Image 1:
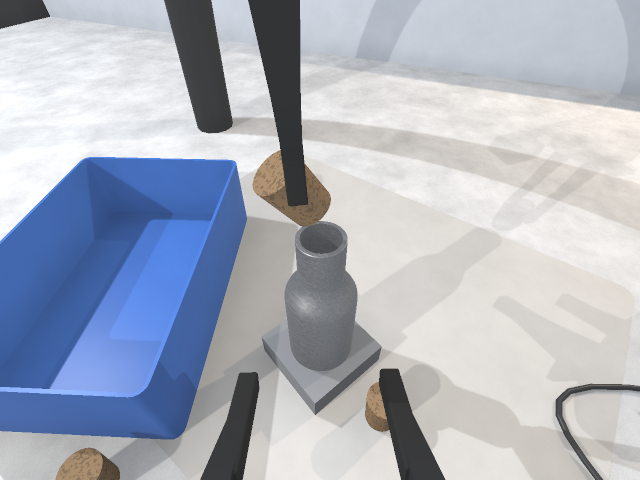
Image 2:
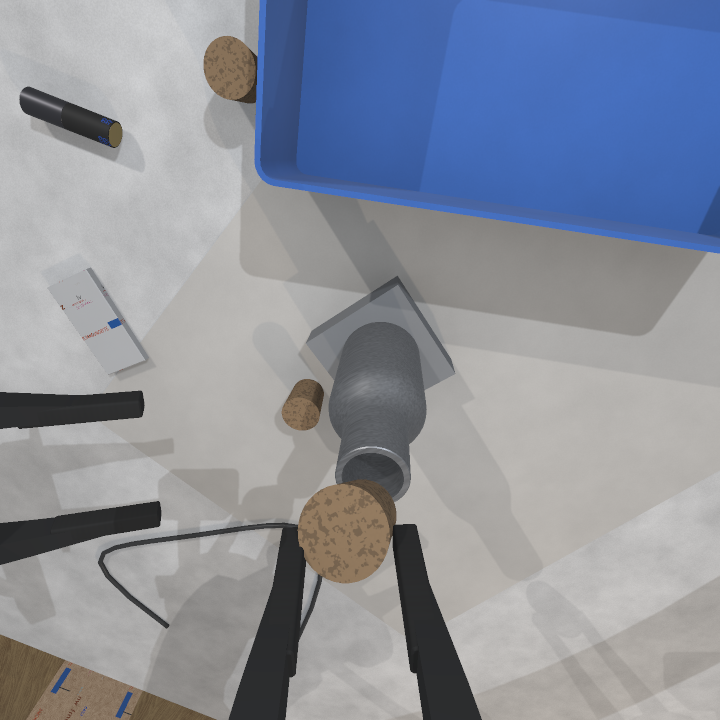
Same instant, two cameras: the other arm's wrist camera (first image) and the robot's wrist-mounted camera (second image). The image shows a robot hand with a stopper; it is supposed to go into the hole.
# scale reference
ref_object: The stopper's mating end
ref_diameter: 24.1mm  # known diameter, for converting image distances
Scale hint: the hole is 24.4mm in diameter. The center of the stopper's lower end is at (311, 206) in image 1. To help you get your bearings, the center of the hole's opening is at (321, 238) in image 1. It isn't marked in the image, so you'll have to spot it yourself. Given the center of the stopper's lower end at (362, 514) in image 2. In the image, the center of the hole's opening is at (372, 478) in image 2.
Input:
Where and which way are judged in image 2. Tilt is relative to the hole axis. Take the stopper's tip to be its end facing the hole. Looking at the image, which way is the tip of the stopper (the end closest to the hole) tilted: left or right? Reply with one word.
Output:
right
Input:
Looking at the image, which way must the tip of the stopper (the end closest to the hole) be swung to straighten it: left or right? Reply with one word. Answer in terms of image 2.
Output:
left
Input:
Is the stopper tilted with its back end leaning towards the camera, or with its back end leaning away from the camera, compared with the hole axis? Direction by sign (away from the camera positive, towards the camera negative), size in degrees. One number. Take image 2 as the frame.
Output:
-34
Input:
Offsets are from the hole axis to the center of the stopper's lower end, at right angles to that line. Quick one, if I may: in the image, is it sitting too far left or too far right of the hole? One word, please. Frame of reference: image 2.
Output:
left
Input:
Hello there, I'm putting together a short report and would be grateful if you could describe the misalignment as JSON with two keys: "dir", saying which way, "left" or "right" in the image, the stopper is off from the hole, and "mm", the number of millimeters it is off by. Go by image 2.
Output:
{"dir": "left", "mm": 2.5}
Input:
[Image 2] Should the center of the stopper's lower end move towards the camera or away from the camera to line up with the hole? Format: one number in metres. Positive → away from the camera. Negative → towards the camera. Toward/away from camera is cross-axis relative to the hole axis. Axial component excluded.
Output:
+0.0050
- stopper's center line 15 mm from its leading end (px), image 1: (294, 190)
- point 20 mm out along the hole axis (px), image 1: (321, 210)
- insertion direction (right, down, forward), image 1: [0.00, 0.71, 0.71]
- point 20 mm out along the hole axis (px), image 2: (370, 516)
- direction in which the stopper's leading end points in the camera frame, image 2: [0.21, 0.16, 0.96]
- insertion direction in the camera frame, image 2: [0.09, -0.43, 0.90]
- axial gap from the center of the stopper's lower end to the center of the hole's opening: 0.0245 m
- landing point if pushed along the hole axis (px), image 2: (366, 467)
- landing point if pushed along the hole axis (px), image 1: (312, 241)
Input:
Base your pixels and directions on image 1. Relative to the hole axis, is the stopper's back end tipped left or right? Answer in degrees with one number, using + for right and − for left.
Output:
-33
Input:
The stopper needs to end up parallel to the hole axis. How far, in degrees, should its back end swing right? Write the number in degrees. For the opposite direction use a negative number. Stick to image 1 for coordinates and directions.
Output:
+33
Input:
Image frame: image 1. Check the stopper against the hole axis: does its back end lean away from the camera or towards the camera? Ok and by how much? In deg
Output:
12 deg towards
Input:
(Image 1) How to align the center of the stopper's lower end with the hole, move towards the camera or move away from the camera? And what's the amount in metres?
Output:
0.0027 m away
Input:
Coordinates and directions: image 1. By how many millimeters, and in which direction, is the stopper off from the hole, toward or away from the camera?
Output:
2.7 mm toward the camera
